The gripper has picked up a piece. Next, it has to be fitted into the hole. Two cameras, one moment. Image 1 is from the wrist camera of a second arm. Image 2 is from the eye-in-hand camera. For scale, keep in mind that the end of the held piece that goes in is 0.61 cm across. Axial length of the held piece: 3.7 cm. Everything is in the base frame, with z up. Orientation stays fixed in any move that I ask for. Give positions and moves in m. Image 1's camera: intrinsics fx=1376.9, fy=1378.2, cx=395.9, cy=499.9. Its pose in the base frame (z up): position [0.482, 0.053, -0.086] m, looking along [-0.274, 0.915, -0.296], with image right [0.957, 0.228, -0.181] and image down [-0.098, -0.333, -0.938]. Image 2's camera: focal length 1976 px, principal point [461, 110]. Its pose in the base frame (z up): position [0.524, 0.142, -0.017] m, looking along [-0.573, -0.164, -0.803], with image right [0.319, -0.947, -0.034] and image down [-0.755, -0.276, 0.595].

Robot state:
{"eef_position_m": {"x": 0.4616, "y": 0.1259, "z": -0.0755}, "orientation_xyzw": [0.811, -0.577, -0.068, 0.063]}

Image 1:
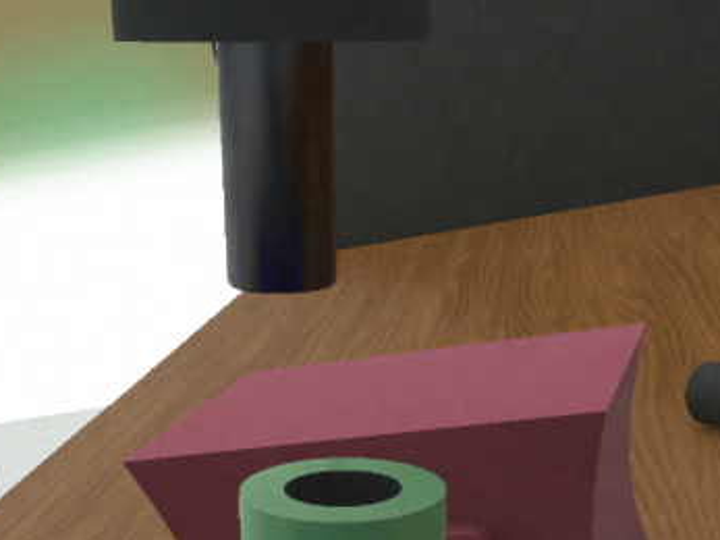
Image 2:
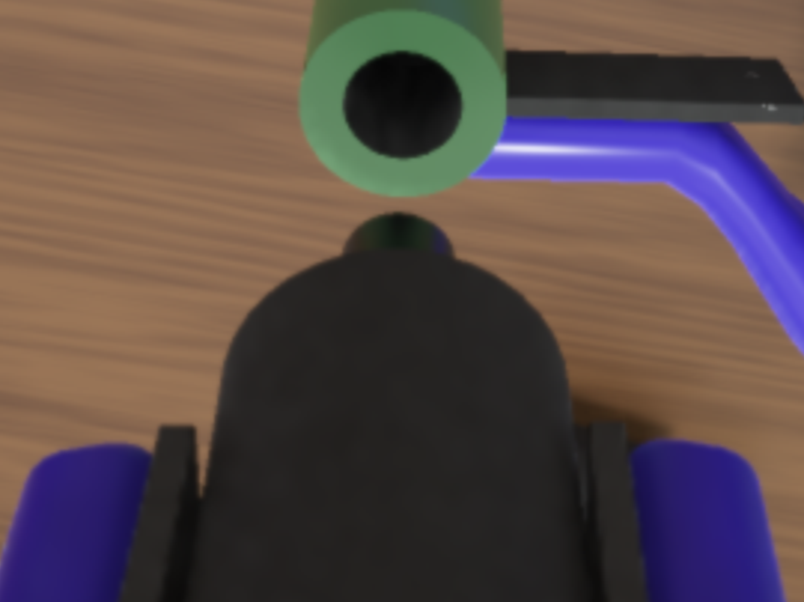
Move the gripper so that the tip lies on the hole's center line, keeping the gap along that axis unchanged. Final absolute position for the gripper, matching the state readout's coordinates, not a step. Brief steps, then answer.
Now at {"x": 0.4616, "y": 0.1259, "z": -0.0755}
Move by {"x": 0.0030, "y": 0.0011, "z": -0.0006}
x: 0.4616 + 0.0030 = 0.4646
y: 0.1259 + 0.0011 = 0.1270
z: -0.0755 - 0.0006 = -0.0761
Final answer: {"x": 0.4646, "y": 0.1270, "z": -0.0761}
